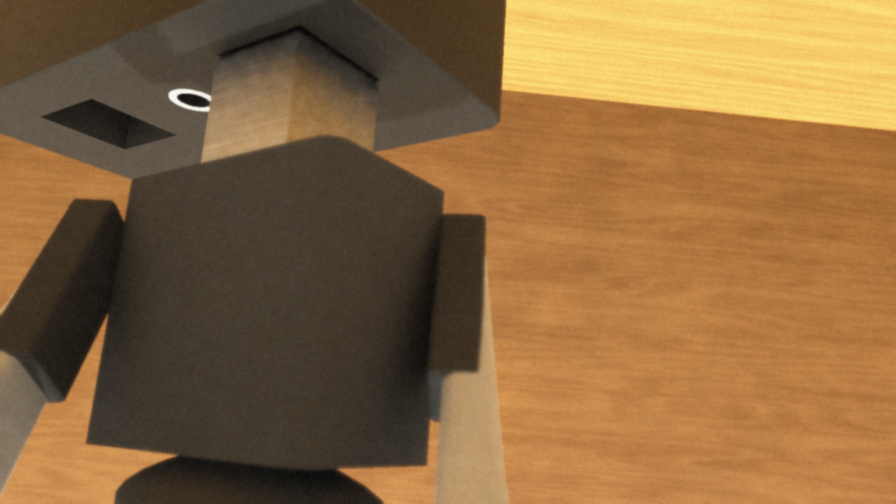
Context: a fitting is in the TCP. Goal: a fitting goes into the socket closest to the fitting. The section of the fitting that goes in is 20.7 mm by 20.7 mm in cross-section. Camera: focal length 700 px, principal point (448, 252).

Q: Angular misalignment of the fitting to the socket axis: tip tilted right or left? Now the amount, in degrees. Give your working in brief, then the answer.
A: Tip at (299, 69)
50 mm back along its center line: (267, 341)
If it were straight, that would be at (265, 341)
The difference has a component of 2.2 px right
At about 6.18 px/mm, that's 2.2 / 6.18 = 0.4 mm
Its rear end leans asin(0.4 / 50) = 0° that way
Answer: 0°
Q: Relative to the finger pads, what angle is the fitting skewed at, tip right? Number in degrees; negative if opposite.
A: 1
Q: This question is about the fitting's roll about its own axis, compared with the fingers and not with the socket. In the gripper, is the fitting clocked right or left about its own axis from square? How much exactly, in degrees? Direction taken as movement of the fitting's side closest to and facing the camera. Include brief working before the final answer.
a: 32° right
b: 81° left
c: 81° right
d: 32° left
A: Across its tip, its midline runs from (258, 43) to (336, 91)
Square in the fingers, that would run from (286, 40) to (311, 93)
So it's rolled about 32° left
Answer: d
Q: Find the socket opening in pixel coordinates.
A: (300, 67)
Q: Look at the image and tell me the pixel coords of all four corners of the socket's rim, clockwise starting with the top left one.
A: (216, 54), (300, 24), (380, 80), (300, 102)
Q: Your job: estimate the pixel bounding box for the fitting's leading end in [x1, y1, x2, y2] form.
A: [221, 29, 375, 101]
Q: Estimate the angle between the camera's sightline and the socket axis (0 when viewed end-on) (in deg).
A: 63°
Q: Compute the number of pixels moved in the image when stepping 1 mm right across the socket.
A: 5.6
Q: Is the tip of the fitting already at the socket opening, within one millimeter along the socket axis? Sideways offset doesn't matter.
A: yes
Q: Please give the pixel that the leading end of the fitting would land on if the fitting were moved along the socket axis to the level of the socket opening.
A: (299, 67)
